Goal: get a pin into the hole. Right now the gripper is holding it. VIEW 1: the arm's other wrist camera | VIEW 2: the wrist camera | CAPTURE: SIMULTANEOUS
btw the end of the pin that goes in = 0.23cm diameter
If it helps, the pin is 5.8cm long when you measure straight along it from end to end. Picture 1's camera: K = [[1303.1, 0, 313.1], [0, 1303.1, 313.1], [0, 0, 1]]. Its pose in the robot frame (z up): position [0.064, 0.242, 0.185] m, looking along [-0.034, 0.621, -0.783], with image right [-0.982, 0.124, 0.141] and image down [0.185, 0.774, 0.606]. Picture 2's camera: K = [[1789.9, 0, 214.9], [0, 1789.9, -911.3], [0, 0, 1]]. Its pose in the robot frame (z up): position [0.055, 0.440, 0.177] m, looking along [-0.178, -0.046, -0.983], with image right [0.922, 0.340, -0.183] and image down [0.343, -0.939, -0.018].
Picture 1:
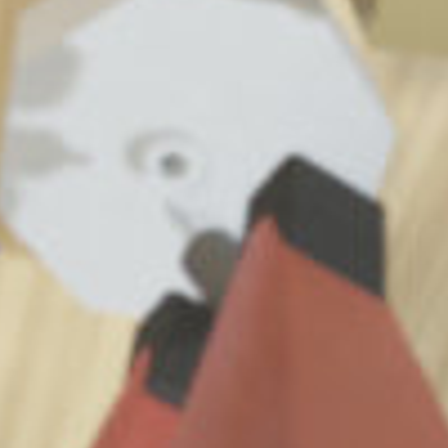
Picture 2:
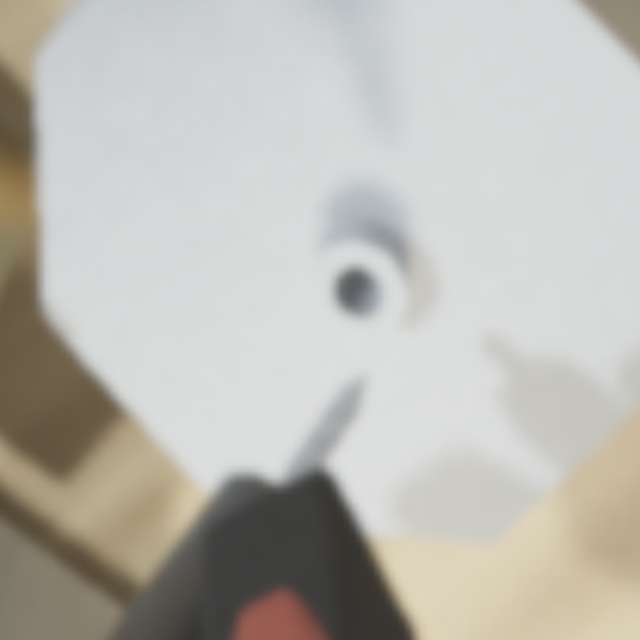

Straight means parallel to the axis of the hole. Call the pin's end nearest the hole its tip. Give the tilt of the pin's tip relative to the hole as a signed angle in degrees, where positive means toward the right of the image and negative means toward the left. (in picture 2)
+17.7°

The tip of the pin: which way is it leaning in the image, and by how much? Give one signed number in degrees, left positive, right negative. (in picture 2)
-17.7°

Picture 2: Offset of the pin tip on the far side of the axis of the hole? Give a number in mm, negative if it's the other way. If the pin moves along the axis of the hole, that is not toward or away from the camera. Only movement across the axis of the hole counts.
0.5
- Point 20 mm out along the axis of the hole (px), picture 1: (182, 244)
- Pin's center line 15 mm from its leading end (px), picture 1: (201, 245)
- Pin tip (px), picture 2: (366, 375)
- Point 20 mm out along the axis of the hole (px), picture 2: (329, 464)
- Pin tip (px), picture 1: (164, 201)
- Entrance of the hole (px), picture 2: (357, 292)
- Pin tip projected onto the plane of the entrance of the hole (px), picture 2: (376, 303)
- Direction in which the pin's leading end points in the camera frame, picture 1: [-0.41, -0.45, 0.79]
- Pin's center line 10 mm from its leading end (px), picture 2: (313, 455)
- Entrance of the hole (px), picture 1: (173, 166)
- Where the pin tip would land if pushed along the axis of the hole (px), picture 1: (161, 167)
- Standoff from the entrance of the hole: 9.0 mm

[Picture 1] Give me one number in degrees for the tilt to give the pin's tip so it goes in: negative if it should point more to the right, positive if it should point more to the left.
-16.2°

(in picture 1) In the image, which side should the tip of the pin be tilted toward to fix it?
Right

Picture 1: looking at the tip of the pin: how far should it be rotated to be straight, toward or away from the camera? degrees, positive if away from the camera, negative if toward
-7.5°
